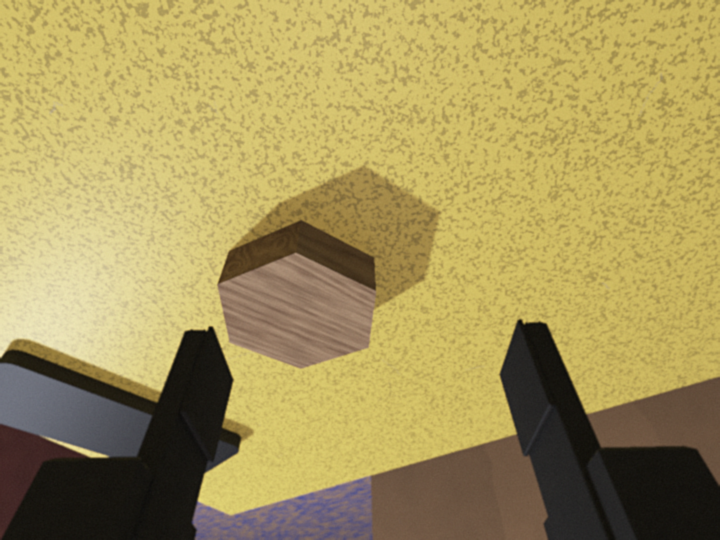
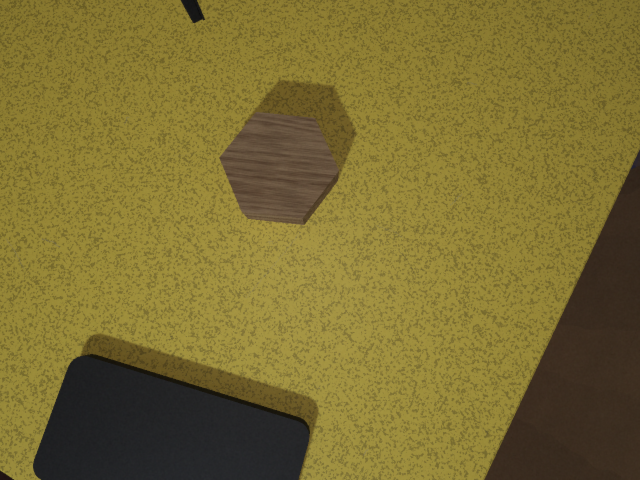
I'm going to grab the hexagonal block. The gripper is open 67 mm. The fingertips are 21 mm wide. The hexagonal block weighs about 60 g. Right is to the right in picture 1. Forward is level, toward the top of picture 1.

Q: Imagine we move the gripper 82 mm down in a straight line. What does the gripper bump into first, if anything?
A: Nothing
